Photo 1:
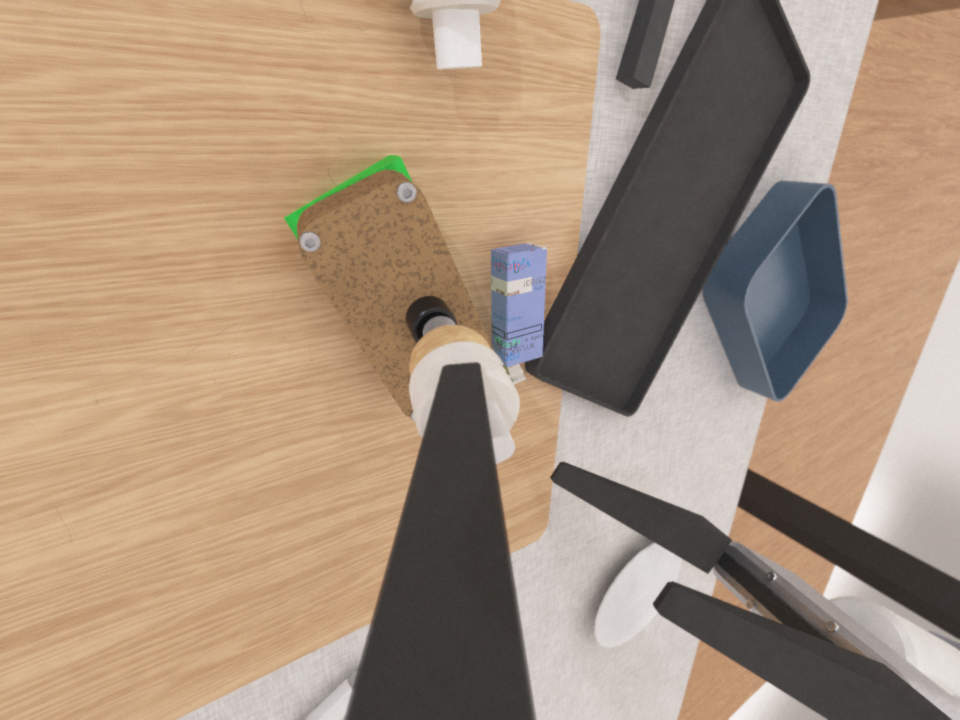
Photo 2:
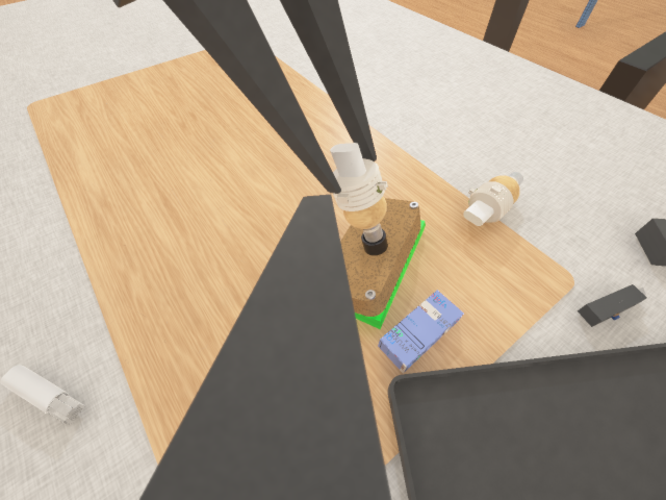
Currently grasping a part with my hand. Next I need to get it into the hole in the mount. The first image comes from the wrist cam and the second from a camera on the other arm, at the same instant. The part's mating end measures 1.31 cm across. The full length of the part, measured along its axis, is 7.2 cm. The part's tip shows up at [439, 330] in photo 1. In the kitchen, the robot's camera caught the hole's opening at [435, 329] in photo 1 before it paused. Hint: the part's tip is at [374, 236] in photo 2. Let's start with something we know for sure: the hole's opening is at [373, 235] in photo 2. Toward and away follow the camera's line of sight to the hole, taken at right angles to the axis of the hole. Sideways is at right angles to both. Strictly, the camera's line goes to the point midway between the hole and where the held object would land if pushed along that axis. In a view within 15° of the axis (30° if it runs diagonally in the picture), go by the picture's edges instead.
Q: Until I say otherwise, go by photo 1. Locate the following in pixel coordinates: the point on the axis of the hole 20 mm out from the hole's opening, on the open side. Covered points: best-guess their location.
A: [449, 354]

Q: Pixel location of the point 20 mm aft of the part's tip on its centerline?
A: [448, 357]

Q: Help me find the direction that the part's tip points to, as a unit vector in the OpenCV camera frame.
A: [-0.22, -0.52, 0.82]

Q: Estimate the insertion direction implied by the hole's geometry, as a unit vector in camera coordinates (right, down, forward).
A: [-0.32, -0.49, 0.81]

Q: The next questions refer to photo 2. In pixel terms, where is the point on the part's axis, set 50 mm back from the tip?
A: [354, 178]

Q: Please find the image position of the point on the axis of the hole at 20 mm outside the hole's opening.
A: [368, 215]

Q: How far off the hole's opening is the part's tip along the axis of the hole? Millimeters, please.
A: 1 mm

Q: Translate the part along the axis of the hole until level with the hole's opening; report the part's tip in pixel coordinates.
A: [374, 236]

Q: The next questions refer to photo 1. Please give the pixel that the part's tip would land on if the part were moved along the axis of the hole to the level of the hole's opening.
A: [439, 329]

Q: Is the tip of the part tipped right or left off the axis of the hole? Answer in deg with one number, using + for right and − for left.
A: 6

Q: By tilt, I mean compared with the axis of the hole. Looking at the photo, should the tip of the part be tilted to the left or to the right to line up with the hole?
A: To the left.

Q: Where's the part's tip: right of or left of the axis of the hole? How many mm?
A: right, 1 mm

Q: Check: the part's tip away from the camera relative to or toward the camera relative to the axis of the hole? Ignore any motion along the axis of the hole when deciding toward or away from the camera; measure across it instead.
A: away

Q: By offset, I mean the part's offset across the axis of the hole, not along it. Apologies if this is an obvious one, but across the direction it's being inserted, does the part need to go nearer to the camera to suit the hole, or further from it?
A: nearer
